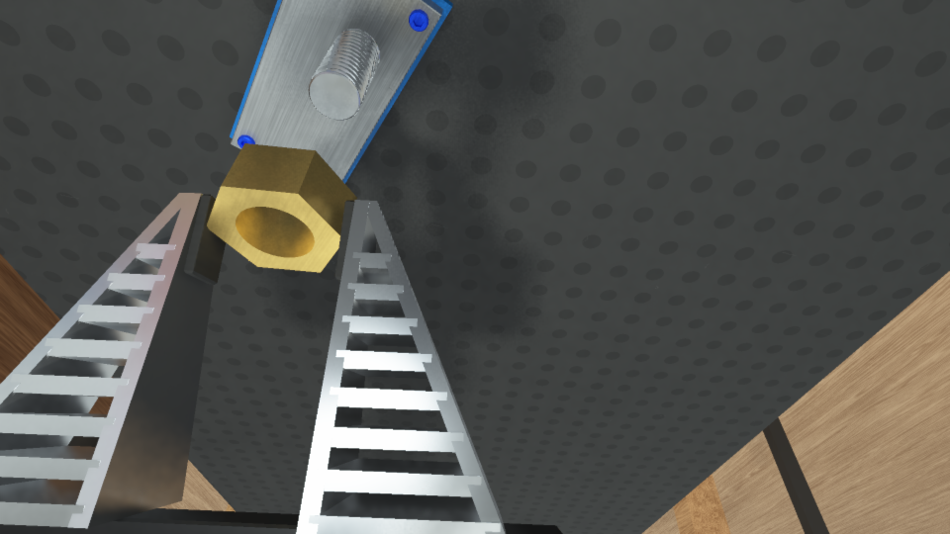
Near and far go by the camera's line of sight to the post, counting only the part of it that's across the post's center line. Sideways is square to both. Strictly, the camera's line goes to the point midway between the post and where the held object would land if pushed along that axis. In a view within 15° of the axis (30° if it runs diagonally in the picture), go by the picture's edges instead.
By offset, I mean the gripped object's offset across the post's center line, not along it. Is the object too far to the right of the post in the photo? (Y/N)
Y
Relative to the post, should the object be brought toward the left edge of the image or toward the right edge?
It should be brought toward the left edge.
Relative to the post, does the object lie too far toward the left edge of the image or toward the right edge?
It lies too far toward the right edge.
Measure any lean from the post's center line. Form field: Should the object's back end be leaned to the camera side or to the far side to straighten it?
The back end should be leaned 6° to the camera side.
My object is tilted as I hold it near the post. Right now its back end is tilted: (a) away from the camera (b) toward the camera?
a
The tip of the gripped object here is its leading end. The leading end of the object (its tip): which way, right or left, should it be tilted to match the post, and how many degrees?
Right, 2°
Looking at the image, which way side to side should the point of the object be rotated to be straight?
Right
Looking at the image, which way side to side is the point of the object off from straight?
Left
